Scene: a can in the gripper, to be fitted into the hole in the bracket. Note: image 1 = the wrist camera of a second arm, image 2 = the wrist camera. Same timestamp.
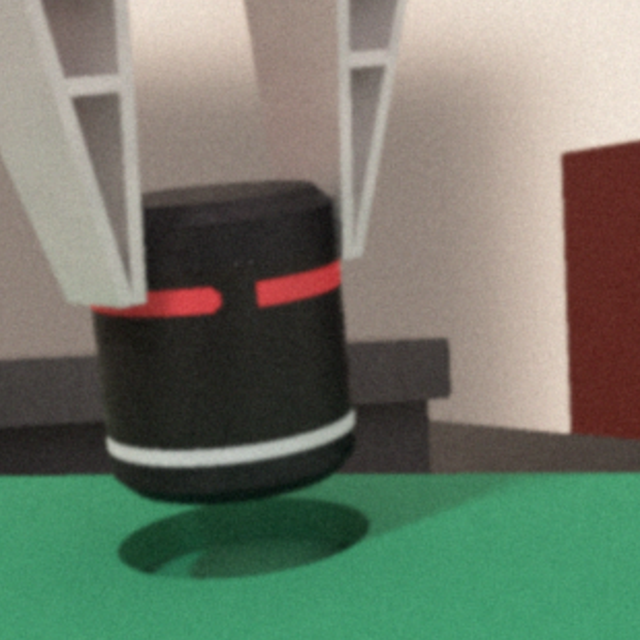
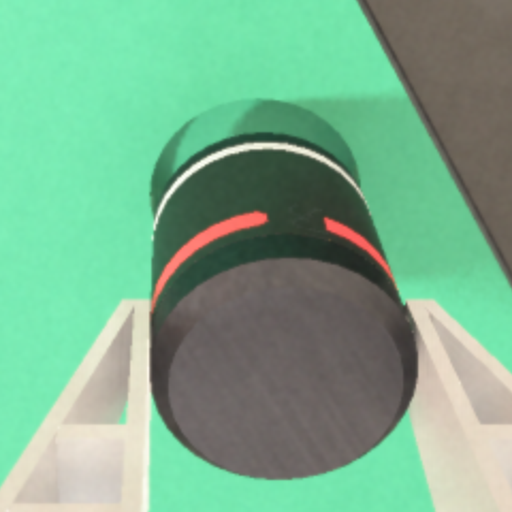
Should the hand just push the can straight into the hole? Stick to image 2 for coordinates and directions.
Yes. It's lined up and straight, so slide it straight in.
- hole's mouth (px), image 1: [244, 535]
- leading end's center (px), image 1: [236, 474]
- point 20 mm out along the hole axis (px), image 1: [226, 367]
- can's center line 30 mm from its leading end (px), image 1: [208, 214]
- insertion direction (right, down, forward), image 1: [0.08, 0.98, 0.20]
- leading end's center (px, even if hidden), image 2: [259, 221]
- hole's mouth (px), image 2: [255, 194]
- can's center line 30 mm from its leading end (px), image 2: [283, 371]
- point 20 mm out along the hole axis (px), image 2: [268, 277]
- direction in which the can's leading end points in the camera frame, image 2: [0.00, -0.34, 0.94]
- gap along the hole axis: 7.4 mm
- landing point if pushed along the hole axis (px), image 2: [255, 193]
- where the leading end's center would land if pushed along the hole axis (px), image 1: [243, 535]

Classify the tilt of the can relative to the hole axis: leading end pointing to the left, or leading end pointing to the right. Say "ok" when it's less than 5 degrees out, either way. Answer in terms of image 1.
ok
